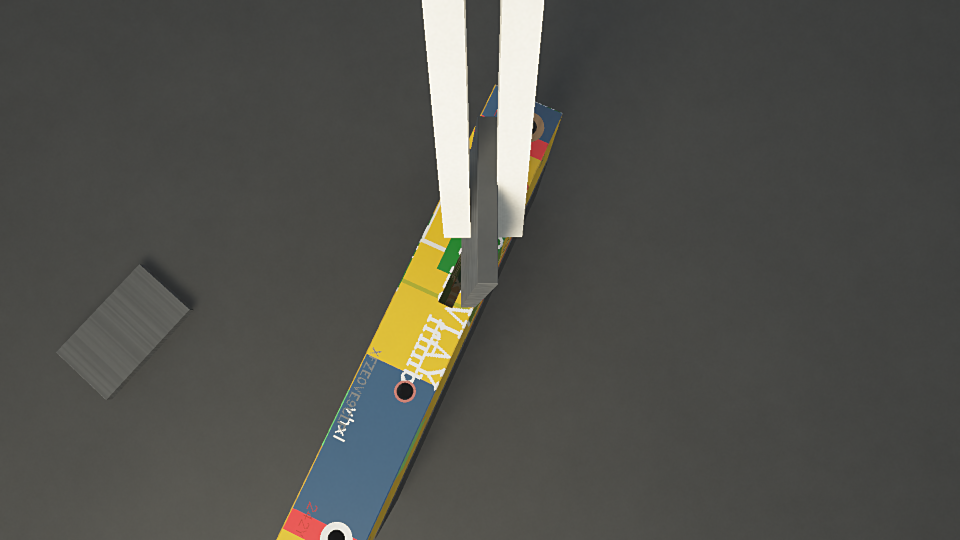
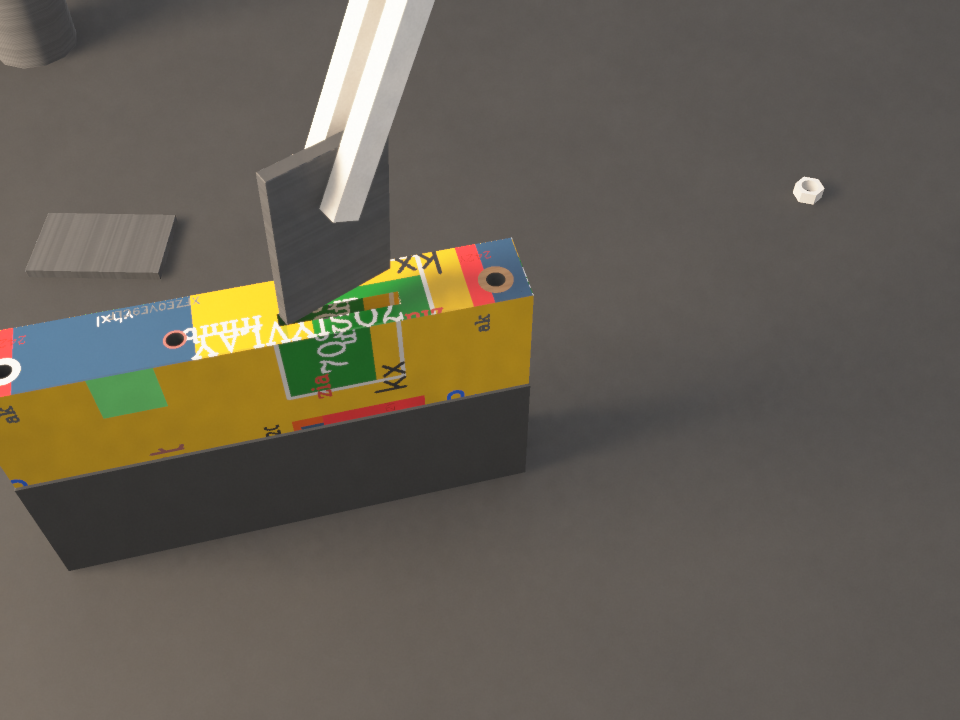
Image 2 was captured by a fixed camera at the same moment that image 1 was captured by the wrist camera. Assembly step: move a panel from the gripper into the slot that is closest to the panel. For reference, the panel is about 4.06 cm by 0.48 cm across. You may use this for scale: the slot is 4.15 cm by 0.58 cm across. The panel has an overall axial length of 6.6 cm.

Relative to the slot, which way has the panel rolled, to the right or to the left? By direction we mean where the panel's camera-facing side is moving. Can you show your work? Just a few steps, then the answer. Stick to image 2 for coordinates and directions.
Across its lower end, its midline runs from [283, 321] to [386, 264]
Matched to the slot, that would run from [274, 301] to [396, 282]
So it's rolled about 24° to the right
Final answer: right
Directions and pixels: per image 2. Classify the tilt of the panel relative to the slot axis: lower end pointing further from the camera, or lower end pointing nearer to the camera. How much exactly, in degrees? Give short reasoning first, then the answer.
If it were straight, the panel would be seen about 43° from end-on
It's seen about 38° from end-on
Its rear end leans 43 - 38 = 5° nearer to the camera, so its lower end points further from the camera
Final answer: further, 5°
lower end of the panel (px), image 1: [468, 250]
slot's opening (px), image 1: [468, 254]
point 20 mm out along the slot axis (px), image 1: [467, 243]
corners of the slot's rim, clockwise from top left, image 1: [484, 201], [498, 207], [452, 308], [437, 302]
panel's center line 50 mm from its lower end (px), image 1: [481, 214]
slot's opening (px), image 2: [339, 308]
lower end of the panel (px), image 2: [336, 292]
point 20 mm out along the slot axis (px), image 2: [332, 267]
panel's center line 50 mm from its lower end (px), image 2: [326, 186]
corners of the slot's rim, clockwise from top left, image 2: [276, 314], [397, 291], [401, 303], [278, 326]
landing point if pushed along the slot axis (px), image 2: [338, 308]
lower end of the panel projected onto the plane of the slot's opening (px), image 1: [468, 254]
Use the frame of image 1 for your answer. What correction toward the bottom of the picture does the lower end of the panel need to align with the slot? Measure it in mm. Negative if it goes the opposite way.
0.0
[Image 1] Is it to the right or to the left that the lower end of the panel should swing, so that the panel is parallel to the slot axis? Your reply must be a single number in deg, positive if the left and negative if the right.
-6
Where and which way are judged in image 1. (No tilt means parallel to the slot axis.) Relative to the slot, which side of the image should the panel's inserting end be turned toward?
Right
